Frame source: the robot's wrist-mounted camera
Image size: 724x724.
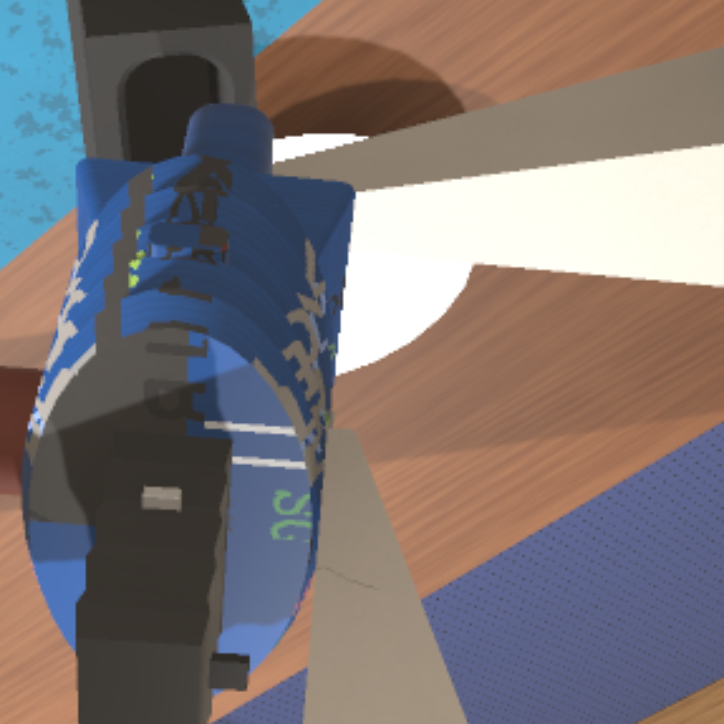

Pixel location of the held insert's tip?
x=229, y=178

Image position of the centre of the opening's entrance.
x=180, y=151

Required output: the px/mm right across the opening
8.7

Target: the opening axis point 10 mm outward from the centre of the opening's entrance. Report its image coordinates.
x=191, y=191

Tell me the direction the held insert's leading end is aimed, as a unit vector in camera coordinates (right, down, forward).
[-0.02, -0.63, 0.78]

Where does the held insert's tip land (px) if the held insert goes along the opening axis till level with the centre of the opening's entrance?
x=222, y=154

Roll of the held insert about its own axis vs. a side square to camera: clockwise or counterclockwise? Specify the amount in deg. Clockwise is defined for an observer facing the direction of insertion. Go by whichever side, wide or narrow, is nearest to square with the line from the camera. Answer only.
5° counterclockwise

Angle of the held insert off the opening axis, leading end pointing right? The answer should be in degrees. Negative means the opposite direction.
+15

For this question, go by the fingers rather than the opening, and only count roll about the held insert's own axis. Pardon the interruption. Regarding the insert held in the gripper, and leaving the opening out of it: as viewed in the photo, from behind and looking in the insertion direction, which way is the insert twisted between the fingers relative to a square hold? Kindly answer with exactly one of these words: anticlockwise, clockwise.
clockwise

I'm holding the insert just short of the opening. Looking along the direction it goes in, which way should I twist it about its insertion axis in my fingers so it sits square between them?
Counterclockwise

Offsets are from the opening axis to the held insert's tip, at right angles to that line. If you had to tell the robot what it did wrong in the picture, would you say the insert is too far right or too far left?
I'd say it's too far right.

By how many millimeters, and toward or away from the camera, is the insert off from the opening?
1.8 mm away from the camera.

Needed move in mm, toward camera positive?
1.8 mm

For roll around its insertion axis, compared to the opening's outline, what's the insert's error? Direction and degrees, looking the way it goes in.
Clockwise 6°

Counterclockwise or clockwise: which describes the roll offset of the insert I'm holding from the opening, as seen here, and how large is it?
Clockwise, 6°.

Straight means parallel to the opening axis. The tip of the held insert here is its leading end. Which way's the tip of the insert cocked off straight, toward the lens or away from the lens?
Toward

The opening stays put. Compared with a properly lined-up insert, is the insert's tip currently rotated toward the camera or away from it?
The tip is rotated 5° toward the camera.
